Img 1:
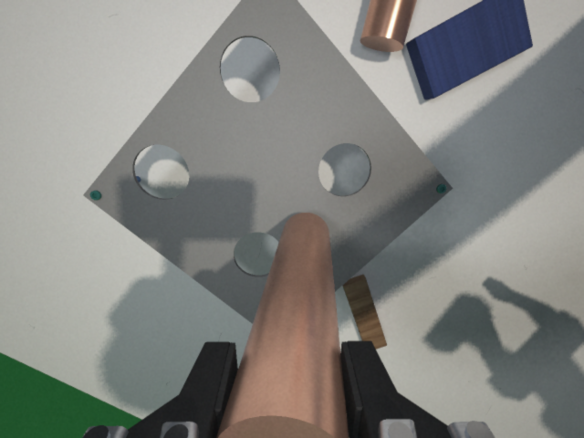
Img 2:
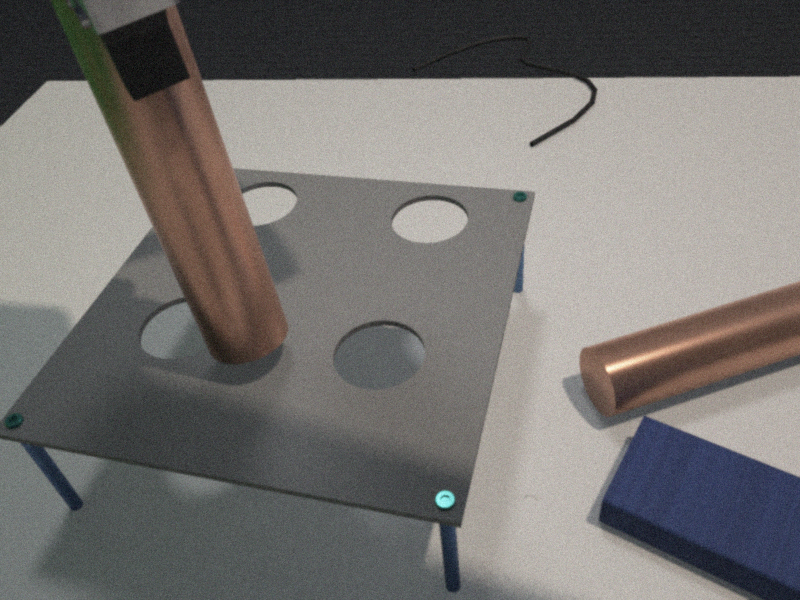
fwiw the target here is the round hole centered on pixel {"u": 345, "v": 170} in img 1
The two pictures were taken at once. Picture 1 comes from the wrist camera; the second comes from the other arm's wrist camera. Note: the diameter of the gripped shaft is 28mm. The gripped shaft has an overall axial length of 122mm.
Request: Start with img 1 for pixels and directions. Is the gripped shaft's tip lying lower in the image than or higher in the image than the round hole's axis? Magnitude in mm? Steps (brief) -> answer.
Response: Tip at x=305, y=234, round hole at x=345, y=170
Gap along the axis ≈ 10.0 mm
Pushed straight in, it lands at x=304, y=228
Its miss has a component of 57.7 px down in the image
Scale that way ≈ 1.58 px/mm
Offset = 57.7 / 1.58 = 36.5 mm
Answer: lower, 36.5 mm

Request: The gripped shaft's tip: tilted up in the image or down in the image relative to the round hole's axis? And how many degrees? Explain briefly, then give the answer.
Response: Tip at x=305, y=234
50 mm back along its center line: x=301, y=278
If it were straight, that would be at x=317, y=275
The difference has a component of 2.2 px down in the image
At about 2.04 px/mm, that's 2.2 / 2.04 = 1.1 mm
Its tail end leans asin(1.1 / 50) = 1° that way, so its tip points up in the image
Answer: up, 1°

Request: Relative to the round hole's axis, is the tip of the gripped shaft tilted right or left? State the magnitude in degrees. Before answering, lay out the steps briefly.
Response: Tip at x=305, y=234
50 mm back along its center line: x=301, y=278
If it were straight, that would be at x=317, y=275
The difference has a component of 16.2 px left
At about 2.29 px/mm, that's 16.2 / 2.29 = 7.1 mm
Its tail end leans asin(7.1 / 50) = 8° that way, so its tip points right
Answer: right, 8°
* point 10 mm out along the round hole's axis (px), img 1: x=349, y=173
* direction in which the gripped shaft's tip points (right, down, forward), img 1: [0.09, -0.33, 0.94]
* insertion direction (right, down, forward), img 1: [-0.05, -0.31, 0.95]
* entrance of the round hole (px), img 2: x=378, y=353
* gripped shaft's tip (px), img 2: x=248, y=336
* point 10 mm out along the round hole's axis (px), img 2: x=375, y=333
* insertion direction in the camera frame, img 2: [0.09, 0.72, 0.69]
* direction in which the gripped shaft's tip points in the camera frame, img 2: [0.18, 0.78, 0.60]
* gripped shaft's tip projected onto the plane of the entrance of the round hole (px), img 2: x=255, y=355
